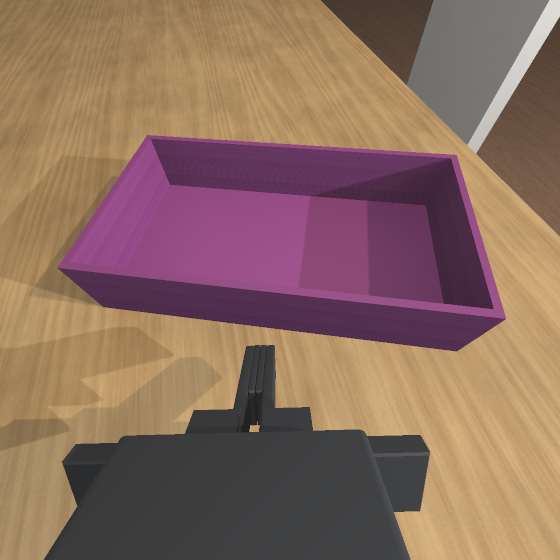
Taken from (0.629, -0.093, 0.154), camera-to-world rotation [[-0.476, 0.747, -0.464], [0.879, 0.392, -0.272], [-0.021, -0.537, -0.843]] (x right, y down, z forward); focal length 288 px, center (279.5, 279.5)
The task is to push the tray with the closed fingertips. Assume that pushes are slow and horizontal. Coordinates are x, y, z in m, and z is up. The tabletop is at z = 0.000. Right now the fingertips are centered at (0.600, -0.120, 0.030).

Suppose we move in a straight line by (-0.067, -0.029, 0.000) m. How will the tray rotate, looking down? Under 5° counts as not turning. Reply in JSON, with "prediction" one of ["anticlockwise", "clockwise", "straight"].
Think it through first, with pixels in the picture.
The push goes from (261, 358) to (277, 232).
In the picture, it goes mostly up.
The center of mass is at (282, 237). Projected to the push's height, it's at (282, 219).
The push's line passes through the center of mass.
Pushing up, through the center of mass, slides it with almost no turn.
Answer: {"prediction": "straight"}

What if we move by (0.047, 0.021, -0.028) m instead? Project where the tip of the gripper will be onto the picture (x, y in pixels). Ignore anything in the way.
(252, 499)

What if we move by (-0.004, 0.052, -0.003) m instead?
(377, 411)
